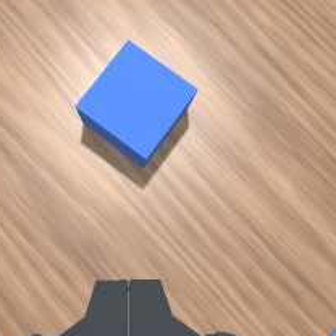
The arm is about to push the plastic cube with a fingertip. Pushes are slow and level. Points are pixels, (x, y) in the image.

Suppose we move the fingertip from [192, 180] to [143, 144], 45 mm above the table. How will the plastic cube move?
It slides, and turns clockwise by about 20° (seen from above).
